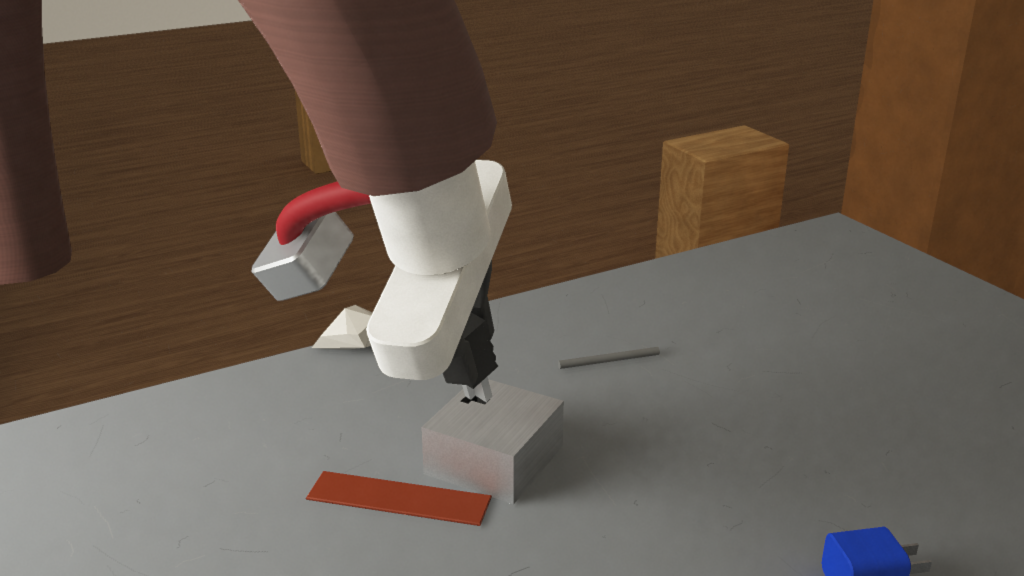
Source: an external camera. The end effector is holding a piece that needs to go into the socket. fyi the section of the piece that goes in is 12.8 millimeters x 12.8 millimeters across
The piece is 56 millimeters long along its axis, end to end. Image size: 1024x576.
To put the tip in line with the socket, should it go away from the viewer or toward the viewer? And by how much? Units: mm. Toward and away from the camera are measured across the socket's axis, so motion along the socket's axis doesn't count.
away, 30 mm
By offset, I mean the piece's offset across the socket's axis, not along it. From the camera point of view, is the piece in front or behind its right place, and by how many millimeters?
In front, 30 mm
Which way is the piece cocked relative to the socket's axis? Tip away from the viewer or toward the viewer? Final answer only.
away
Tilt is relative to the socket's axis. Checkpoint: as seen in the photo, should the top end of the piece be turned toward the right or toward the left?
right
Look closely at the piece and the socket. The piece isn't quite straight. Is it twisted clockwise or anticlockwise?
clockwise
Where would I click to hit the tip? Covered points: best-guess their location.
(481, 394)
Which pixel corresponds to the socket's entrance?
(476, 398)
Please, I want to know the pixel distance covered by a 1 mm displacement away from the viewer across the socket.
0.9
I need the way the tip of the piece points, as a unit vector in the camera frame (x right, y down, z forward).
[0.16, 0.72, 0.68]
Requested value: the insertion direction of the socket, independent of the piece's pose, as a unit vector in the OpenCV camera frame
[0.00, 0.89, 0.45]
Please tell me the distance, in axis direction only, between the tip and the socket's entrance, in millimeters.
22 mm
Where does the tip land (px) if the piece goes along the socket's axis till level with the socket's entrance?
(481, 427)
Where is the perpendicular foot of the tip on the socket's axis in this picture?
(476, 366)
